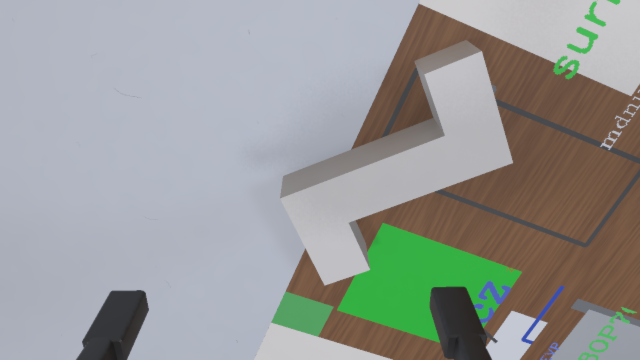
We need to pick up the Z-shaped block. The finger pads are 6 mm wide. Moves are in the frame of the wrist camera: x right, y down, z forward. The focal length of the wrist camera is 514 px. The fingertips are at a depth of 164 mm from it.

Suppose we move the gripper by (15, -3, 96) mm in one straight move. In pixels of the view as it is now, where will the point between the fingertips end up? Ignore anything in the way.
(330, 249)

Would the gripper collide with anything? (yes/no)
no

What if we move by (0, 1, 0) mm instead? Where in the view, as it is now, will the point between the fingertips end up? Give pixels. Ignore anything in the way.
(288, 302)

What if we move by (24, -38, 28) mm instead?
(357, 180)
